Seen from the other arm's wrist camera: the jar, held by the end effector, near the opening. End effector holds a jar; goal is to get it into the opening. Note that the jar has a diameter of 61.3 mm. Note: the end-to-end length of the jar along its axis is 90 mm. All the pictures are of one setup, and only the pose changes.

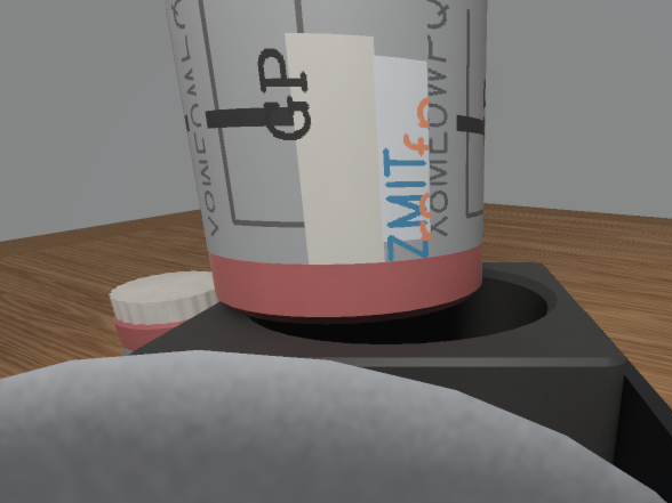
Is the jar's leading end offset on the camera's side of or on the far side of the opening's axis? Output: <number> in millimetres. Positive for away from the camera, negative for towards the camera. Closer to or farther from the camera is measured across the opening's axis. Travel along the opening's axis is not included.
5
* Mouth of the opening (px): (405, 293)
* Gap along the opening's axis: 1 mm

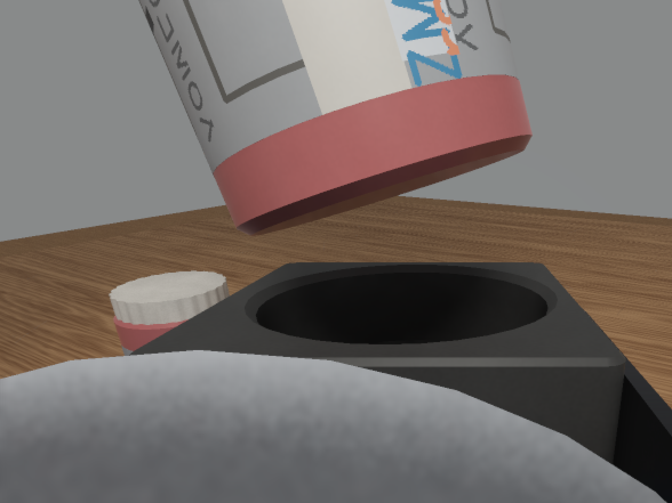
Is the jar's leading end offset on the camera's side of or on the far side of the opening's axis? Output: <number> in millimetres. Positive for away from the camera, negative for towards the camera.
-7
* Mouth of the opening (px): (405, 293)
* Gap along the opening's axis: 23 mm

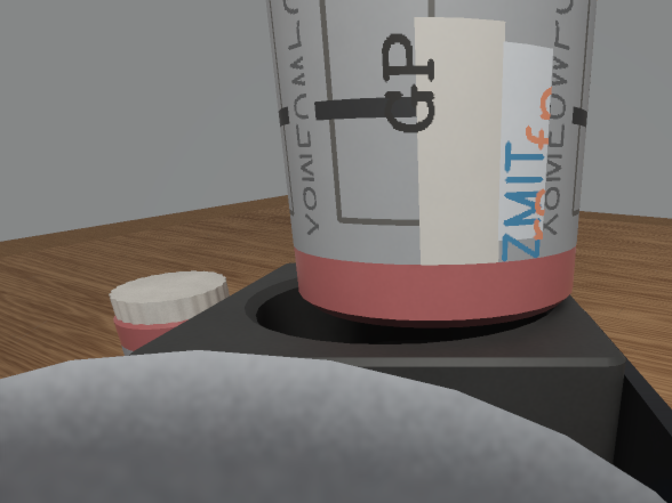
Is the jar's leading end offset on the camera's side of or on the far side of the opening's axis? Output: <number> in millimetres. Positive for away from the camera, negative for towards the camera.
-3
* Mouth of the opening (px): (405, 293)
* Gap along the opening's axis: 1 mm

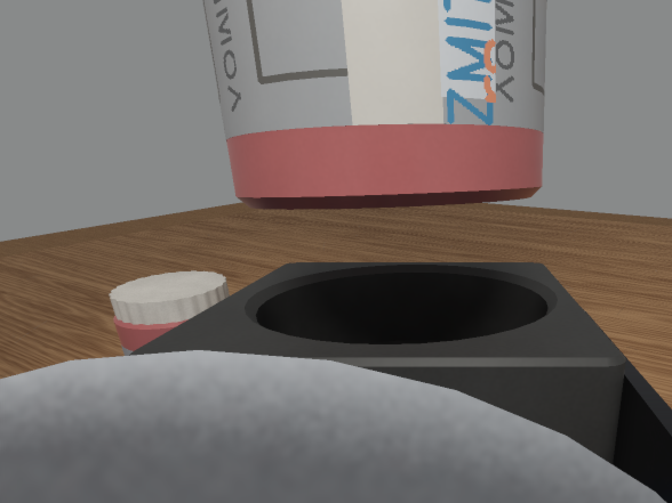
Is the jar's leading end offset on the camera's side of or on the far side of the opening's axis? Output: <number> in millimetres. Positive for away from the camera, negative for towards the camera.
-6
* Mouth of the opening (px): (405, 293)
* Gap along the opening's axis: 22 mm

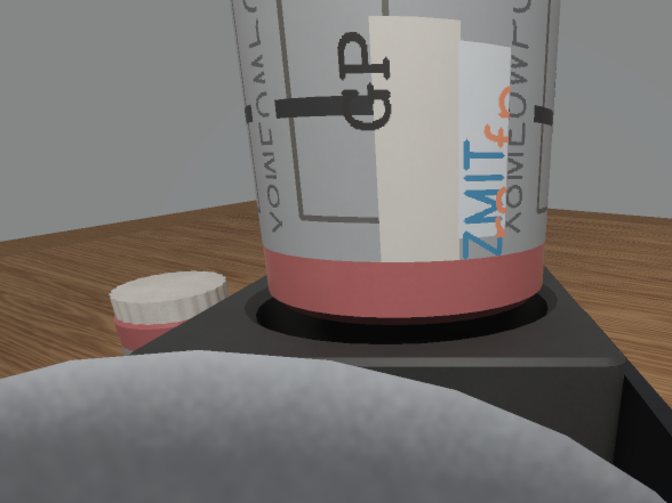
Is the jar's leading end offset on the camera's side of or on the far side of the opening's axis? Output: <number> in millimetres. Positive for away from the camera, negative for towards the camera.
-1
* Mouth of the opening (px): (405, 293)
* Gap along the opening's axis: 2 mm

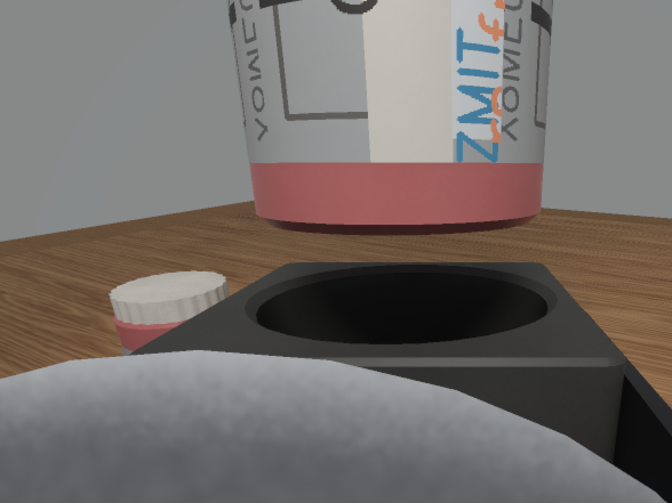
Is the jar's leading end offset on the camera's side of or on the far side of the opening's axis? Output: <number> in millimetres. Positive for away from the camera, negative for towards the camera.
0
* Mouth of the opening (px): (405, 293)
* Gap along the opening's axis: 17 mm

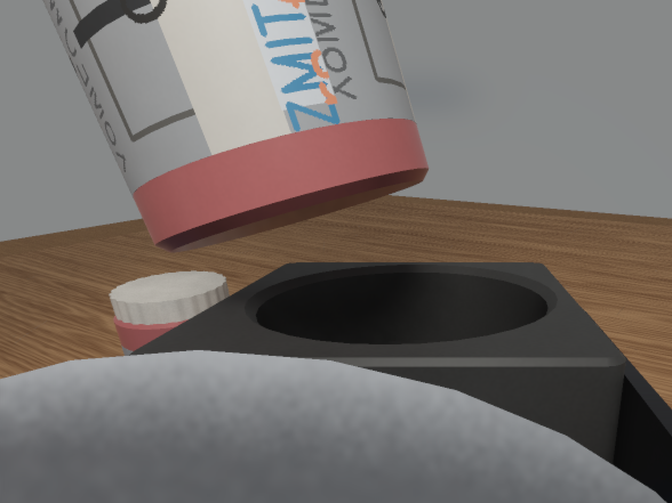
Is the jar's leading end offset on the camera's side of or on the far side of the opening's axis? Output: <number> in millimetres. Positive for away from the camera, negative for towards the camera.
7
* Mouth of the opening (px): (405, 293)
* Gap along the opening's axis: 18 mm

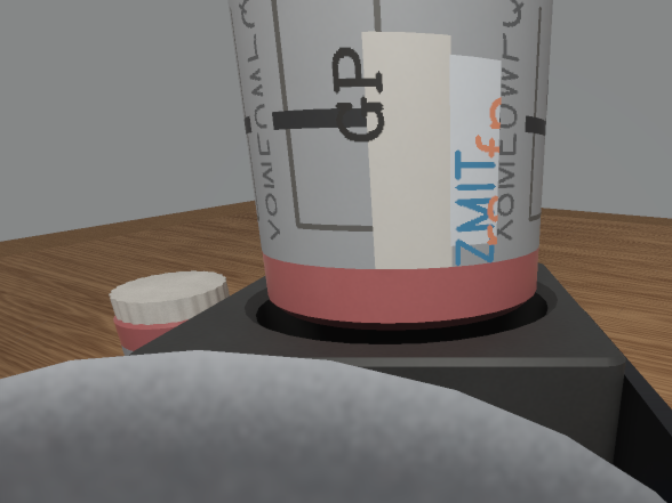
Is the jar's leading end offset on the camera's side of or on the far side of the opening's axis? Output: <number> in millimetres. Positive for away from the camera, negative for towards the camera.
0
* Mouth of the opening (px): (405, 293)
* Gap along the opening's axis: 0 mm
